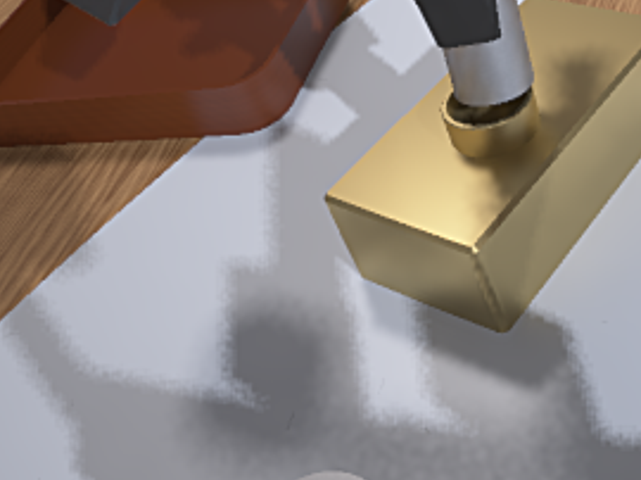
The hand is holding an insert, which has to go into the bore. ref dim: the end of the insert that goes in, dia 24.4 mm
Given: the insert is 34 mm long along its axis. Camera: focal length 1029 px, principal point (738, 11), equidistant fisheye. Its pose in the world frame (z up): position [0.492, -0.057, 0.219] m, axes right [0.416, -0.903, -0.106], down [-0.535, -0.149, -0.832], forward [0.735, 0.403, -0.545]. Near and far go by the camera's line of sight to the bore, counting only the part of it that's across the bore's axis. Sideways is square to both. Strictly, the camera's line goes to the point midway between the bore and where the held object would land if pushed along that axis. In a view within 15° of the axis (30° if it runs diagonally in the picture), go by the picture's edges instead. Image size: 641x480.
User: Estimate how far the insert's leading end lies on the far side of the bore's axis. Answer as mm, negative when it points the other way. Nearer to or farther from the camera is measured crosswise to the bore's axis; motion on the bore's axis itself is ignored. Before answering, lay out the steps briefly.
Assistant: Bottom at (494, 85), bore at (486, 98)
Gap along the axis ≈ 2.0 mm
Pushed straight in, it lands at (496, 90)
Its miss has a component of 4.6 px to the far side
Scale that way ≈ 1.93 px/mm
Offset = 4.6 / 1.93 = 2.4 mm
So: 2.4

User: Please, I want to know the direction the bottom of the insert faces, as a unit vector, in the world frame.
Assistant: [-0.13, -0.08, -0.99]

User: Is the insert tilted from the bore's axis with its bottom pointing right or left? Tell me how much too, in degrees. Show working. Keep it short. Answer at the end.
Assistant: Bottom at (494, 85)
10 mm back along its center line: (486, 54)
If it were straight, that would be at (486, 57)
The difference has a component of 1.2 px right
At about 3.42 px/mm, that's 1.2 / 3.42 = 0.4 mm
Its back end leans asin(0.4 / 10) = 2° that way, so its bottom points left
So: left, 2°

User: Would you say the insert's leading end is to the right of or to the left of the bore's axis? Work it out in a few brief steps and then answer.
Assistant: Bottom at (494, 85), bore at (486, 98)
Gap along the axis ≈ 2.0 mm
Pushed straight in, it lands at (496, 90)
Its miss has a component of 11.8 px right
Scale that way ≈ 3.36 px/mm
Offset = 11.8 / 3.36 = 3.5 mm
So: right

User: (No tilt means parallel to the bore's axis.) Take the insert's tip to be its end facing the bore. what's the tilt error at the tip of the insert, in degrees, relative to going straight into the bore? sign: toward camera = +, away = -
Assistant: +8°

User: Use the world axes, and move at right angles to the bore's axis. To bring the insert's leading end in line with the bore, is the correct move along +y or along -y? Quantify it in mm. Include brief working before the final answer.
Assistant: Move right ≈ -3.5 mm, along [0.72, -0.69, 0.00]
Move to the far side ≈ -2.4 mm, along [0.69, 0.72, 0.00]
y: -3.5 × -0.69 + -2.4 × 0.72 = 0.7 mm
So: +y, 0.7 mm

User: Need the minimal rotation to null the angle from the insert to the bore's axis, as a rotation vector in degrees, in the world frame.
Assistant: [5, -7, 0]

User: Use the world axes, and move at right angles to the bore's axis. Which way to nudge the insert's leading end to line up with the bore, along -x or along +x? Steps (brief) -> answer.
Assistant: Move right ≈ -3.5 mm, along [0.72, -0.69, 0.00]
Move to the far side ≈ -2.4 mm, along [0.69, 0.72, 0.00]
x: -3.5 × 0.72 + -2.4 × 0.69 = -4.2 mm
So: -x

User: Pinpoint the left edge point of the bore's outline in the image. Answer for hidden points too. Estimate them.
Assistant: (446, 110)

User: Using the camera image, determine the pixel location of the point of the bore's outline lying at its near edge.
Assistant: (493, 122)

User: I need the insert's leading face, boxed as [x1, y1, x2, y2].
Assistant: [455, 65, 534, 105]

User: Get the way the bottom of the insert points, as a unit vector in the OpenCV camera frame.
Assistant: [0.12, 0.90, 0.41]

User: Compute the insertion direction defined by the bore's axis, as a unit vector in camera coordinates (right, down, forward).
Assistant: [0.11, 0.83, 0.55]

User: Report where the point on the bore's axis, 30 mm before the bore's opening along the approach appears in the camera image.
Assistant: (460, 13)
